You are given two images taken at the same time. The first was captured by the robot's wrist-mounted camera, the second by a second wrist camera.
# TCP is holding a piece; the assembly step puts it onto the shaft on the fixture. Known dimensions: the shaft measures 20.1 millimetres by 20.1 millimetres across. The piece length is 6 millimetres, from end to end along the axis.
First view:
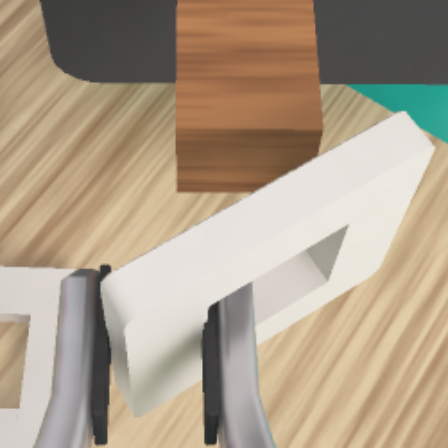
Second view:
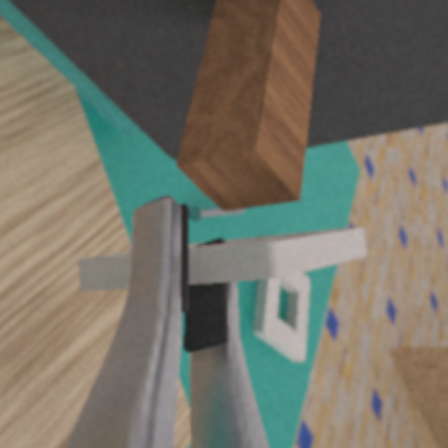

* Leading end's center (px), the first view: (248, 256)
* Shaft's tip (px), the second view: (238, 183)
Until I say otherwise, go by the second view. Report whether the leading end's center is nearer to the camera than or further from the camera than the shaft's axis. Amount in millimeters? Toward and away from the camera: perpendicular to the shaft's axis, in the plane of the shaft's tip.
Further, 0.3 mm
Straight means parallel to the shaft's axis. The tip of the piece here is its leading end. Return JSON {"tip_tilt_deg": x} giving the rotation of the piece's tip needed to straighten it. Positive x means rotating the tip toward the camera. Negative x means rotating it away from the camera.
{"tip_tilt_deg": -26.8}
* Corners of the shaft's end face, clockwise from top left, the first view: (175, 128), (323, 129), (309, 193), (176, 192)
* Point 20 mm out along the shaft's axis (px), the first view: (250, 298)
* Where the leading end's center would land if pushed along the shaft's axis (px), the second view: (236, 183)
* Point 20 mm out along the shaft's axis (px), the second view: (223, 269)
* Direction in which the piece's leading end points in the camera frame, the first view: [-0.51, -0.71, 0.49]
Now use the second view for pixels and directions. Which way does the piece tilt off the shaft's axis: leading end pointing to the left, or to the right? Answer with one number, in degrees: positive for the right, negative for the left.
-17.1
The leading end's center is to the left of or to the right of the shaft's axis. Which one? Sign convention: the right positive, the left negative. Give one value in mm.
-0.4
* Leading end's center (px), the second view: (226, 242)
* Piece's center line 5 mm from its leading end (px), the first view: (269, 286)
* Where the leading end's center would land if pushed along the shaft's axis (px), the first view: (245, 164)
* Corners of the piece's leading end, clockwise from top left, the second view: (73, 259), (195, 243), (365, 226), (272, 240)
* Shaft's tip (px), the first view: (245, 162)
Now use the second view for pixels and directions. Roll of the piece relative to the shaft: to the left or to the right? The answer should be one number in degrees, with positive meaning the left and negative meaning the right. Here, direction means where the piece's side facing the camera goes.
-0.9
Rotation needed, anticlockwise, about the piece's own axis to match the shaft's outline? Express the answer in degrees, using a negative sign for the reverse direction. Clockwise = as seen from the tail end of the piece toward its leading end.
0.9
